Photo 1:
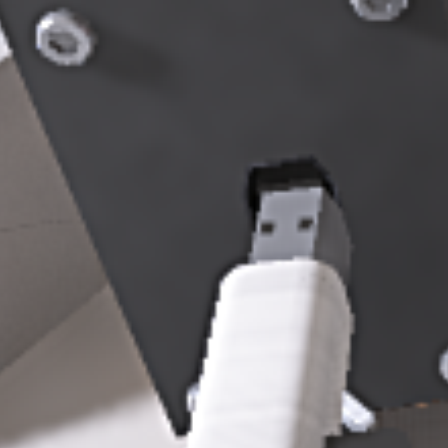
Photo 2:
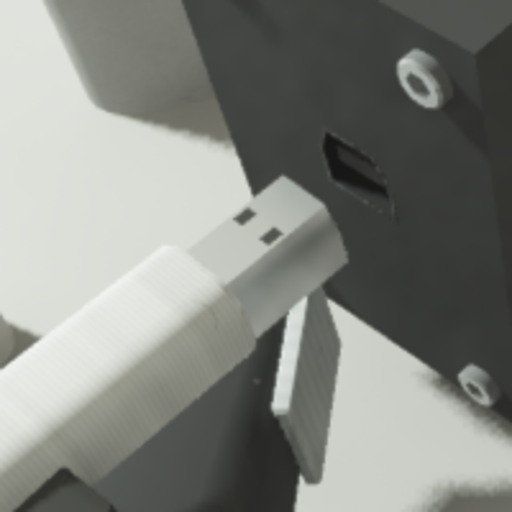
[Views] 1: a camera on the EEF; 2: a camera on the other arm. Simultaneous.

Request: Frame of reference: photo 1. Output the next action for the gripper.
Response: Swing the grasped connector's back end 2 degrees right, pivoting on its tip. Move the grasped connector 0.001 m left and 0.003 m away from the camera. Then slide it straight in.
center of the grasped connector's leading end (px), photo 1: x=302, y=219
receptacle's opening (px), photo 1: x=290, y=195
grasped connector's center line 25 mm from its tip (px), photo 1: x=271, y=403
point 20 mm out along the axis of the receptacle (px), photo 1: x=276, y=327
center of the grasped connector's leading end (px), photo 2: x=313, y=214
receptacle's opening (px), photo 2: x=356, y=172
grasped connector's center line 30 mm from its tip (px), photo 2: x=46, y=429
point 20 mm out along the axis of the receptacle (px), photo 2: x=202, y=305
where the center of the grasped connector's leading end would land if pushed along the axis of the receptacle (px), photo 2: x=368, y=166
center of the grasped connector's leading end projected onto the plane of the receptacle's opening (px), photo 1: x=306, y=174
